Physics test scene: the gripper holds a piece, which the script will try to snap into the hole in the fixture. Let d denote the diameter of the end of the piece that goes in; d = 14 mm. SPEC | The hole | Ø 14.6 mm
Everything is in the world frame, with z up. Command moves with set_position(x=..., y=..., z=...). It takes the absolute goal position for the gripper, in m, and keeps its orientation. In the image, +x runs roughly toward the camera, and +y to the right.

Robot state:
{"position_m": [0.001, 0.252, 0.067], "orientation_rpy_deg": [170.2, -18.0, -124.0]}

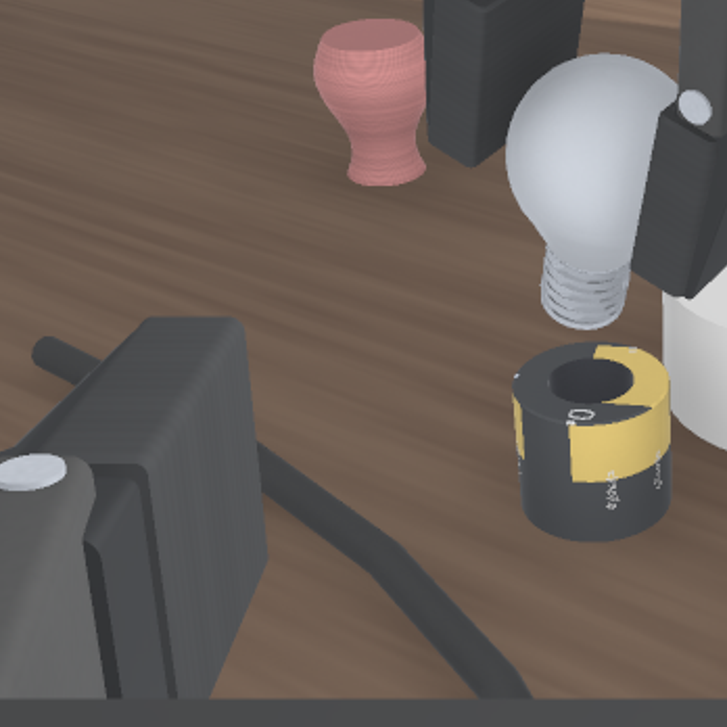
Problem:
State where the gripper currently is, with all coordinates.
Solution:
[0.001, 0.252, 0.067]
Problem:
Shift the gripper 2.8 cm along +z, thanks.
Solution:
set_position(x=0.001, y=0.252, z=0.095)
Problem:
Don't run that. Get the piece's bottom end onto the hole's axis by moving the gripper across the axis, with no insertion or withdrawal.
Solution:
set_position(x=0.000, y=0.253, z=0.067)
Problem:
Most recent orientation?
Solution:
[170.2, -18.0, -124.0]
